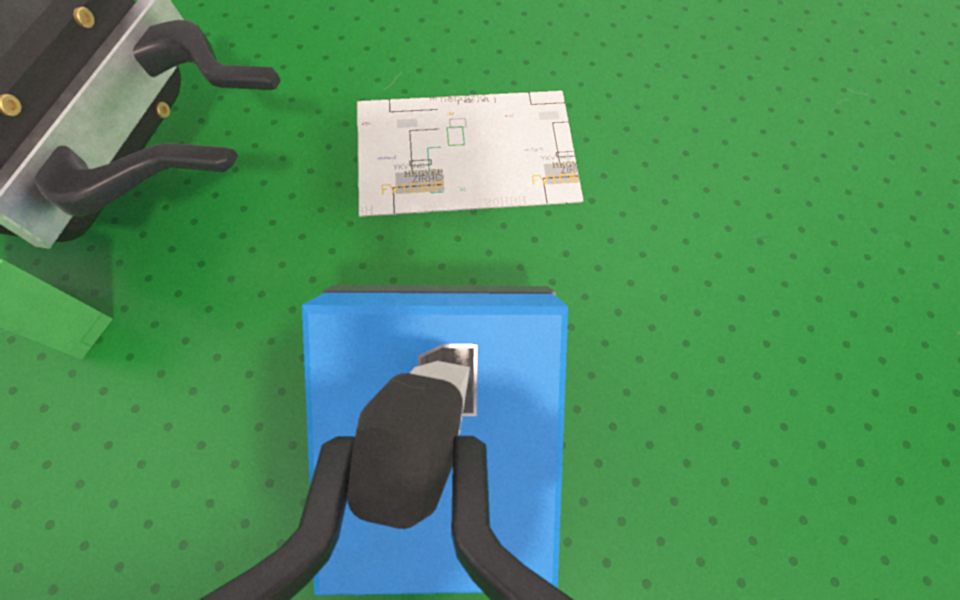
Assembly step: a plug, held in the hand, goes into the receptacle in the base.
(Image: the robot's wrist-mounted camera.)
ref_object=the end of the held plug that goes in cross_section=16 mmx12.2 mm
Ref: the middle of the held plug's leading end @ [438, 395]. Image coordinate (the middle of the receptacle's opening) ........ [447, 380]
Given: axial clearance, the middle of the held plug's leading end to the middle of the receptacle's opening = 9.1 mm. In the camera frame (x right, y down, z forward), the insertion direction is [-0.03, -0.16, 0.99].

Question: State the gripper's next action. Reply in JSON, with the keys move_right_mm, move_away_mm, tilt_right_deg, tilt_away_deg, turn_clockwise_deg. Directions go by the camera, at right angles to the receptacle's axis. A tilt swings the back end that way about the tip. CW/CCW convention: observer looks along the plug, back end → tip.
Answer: {"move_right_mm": 1.8, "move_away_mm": -0.7, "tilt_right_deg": 9, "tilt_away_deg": -2, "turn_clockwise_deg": -8}
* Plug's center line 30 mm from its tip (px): [401, 456]
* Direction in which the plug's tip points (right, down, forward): [0.13, -0.18, 0.98]
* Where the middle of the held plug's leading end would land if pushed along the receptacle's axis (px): [439, 382]
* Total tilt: 10°
